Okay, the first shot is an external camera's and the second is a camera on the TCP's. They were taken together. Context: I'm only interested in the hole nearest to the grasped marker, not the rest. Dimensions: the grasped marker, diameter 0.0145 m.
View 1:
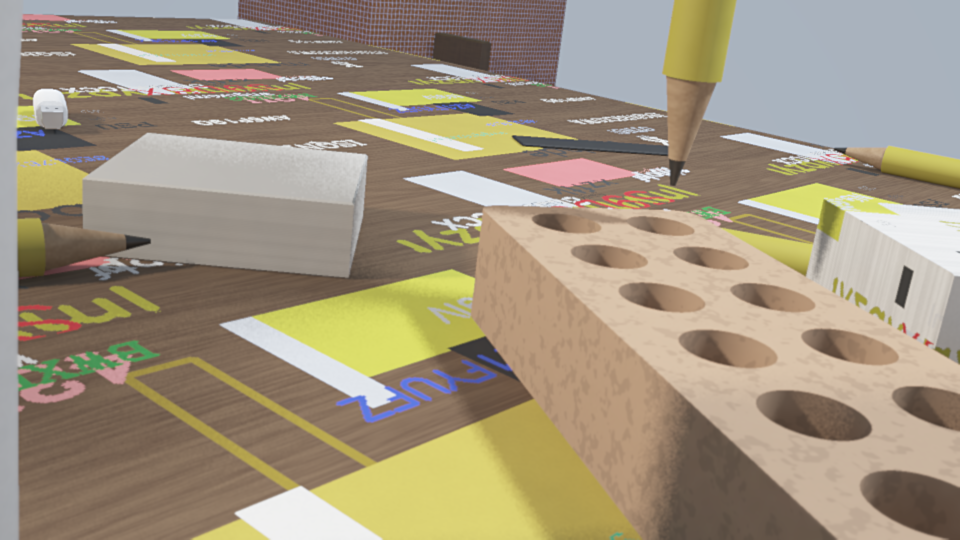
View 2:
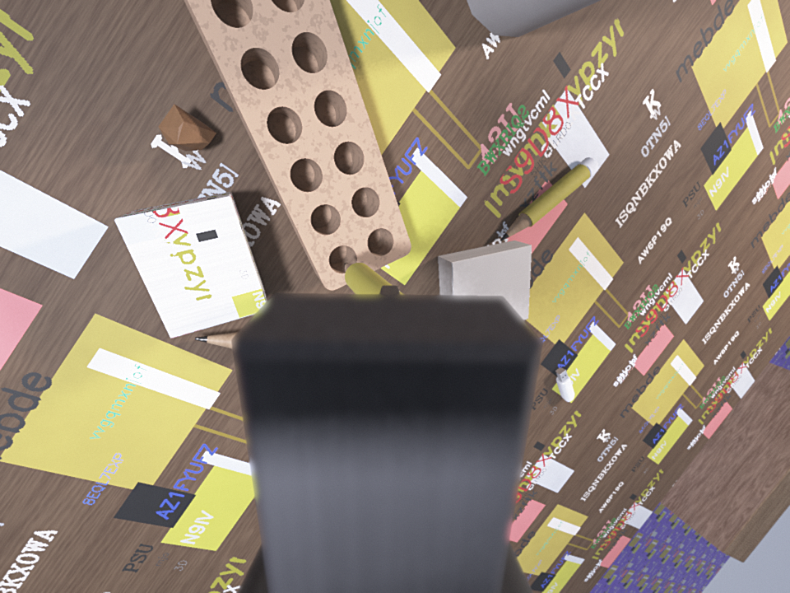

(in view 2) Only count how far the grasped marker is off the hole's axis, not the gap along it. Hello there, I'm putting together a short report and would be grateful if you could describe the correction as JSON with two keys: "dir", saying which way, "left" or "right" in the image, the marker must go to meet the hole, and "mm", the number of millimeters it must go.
{"dir": "right", "mm": 1}
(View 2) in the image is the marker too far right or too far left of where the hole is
too far left
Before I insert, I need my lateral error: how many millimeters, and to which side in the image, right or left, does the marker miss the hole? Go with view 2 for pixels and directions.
1 mm, left
